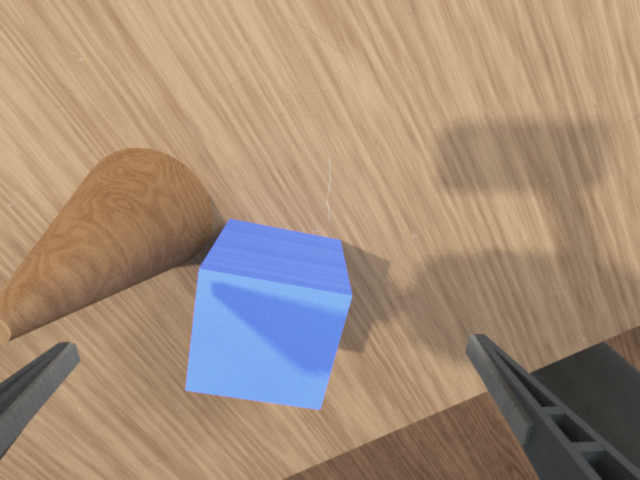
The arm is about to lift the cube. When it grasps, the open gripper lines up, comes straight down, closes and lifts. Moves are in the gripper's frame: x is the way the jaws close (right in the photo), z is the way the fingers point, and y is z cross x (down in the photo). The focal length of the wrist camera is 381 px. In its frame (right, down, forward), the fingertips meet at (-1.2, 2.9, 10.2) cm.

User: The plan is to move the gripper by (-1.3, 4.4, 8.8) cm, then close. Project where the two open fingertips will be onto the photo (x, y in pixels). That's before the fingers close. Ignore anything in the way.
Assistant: (168, 313) and (366, 309)

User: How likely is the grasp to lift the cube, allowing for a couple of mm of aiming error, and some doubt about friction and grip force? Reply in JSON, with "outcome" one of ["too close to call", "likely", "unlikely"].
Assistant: {"outcome": "likely"}

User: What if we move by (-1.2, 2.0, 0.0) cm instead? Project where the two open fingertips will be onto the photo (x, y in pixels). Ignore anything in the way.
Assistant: (51, 409) and (415, 401)

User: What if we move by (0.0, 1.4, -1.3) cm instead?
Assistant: (63, 429) and (478, 418)

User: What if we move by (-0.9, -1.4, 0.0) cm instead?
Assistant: (29, 306) and (439, 299)

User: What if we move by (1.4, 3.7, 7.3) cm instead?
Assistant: (211, 316) and (426, 312)

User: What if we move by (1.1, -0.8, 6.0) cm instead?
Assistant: (183, 238) and (438, 235)

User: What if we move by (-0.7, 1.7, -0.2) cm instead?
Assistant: (64, 406) and (436, 397)
